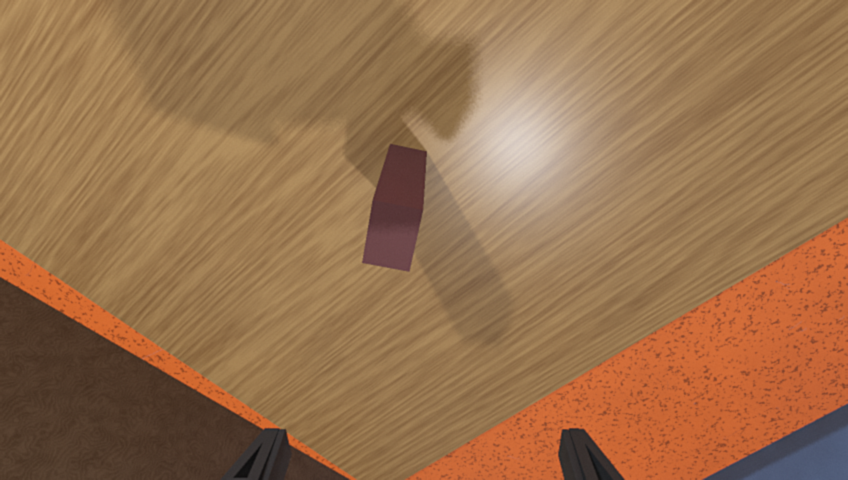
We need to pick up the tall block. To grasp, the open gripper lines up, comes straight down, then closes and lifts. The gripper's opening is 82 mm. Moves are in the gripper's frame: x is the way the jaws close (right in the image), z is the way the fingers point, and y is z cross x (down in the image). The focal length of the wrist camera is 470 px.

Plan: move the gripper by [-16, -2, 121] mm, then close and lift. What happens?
A finger catches its edge, and pushes it aside.

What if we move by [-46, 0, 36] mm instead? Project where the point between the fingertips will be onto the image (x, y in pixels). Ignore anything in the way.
[302, 359]

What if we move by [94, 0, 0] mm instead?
[739, 442]

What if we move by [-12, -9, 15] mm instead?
[385, 384]

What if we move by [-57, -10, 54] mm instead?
[284, 310]

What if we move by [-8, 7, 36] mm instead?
[406, 374]

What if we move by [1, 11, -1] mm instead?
[427, 469]

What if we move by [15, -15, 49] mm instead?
[463, 304]
